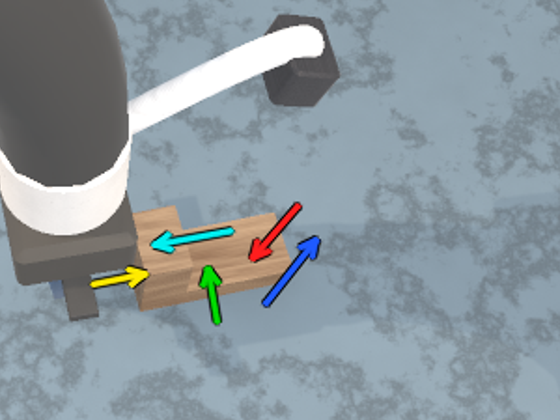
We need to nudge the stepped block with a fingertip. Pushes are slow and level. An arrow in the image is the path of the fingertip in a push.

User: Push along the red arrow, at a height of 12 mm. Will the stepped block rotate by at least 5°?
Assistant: Yes
